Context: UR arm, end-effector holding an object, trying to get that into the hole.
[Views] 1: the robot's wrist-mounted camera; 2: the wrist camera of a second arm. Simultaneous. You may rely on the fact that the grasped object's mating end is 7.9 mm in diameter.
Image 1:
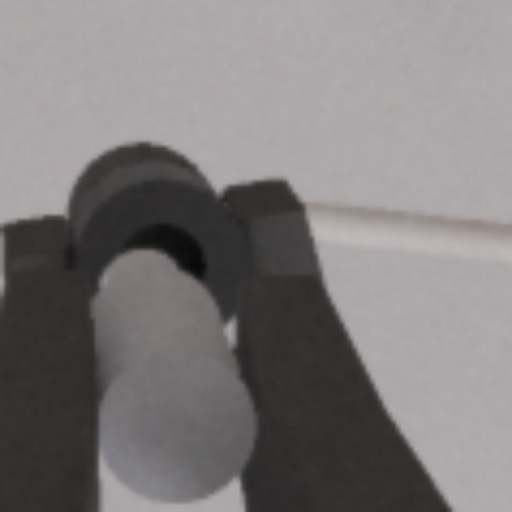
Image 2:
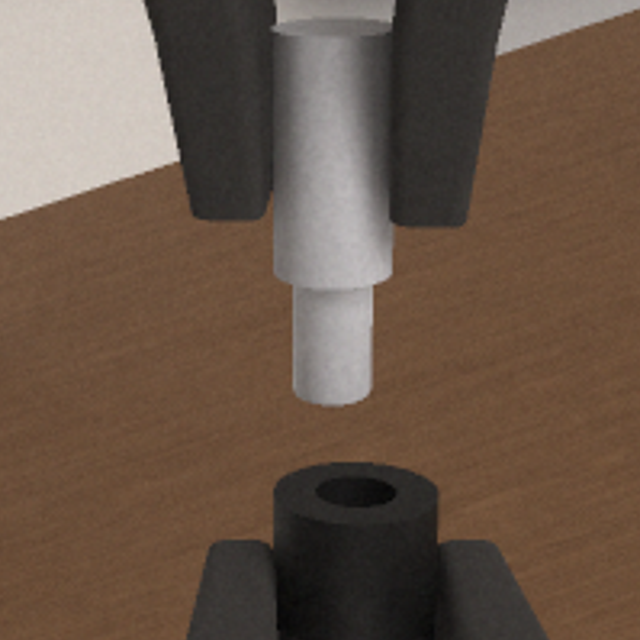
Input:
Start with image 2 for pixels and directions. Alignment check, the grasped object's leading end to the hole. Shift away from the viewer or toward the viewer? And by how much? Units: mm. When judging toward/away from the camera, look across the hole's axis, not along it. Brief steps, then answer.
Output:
Tip at [331, 390], hole at [356, 491]
Gap along the axis ≈ 10.9 mm
Pushed straight in, it lands at [330, 490]
Its miss has a component of 0.1 px away from the viewer
Scale that way ≈ 3.66 px/mm
Offset = 0.1 / 3.66 = 0.0 mm
=> 0.0 mm
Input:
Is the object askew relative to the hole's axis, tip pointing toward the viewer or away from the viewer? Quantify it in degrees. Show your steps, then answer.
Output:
If it were straight, the object would be seen about 72° from end-on
It's seen about 67° from end-on
Its back end leans 72 - 67 = 5° toward the viewer, so its tip points away from the viewer
=> away, 5°
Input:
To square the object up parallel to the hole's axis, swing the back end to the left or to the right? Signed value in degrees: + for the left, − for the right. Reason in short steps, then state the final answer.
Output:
Tip at [331, 390]
30 mm back along its center line: [334, 91]
If it were straight, that would be at [336, 87]
The difference has a component of 1.8 px to the left
At about 10.69 px/mm, that's 1.8 / 10.69 = 0.2 mm
Its back end leans asin(0.2 / 30) = 0° that way
=> 0
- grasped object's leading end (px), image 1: [142, 290]
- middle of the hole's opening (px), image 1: [162, 266]
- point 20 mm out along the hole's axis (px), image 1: [180, 308]
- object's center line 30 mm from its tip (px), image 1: [169, 400]
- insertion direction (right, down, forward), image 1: [0.01, -0.05, 1.00]
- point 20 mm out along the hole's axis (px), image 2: [360, 302]
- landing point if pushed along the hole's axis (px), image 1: [135, 268]
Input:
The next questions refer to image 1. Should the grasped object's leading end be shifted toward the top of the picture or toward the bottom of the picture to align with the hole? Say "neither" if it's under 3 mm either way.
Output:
neither
